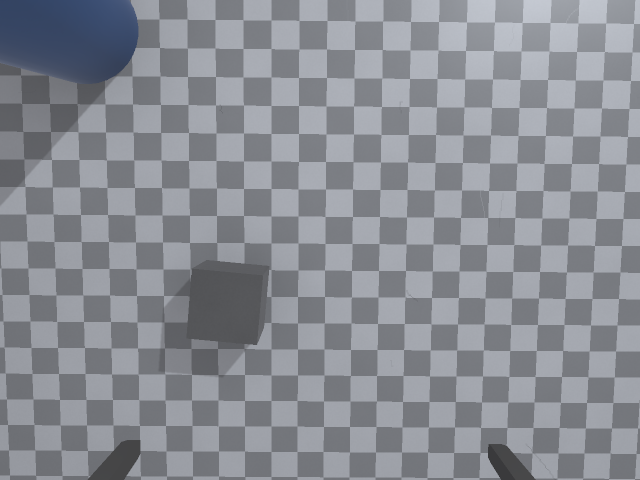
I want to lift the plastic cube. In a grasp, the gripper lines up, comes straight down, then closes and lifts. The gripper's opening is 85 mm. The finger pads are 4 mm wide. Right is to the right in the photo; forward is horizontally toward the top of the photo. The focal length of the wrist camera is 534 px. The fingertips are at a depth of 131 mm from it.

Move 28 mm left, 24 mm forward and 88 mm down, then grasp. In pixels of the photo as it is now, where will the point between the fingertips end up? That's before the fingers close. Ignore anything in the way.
(246, 289)

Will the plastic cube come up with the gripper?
Yes
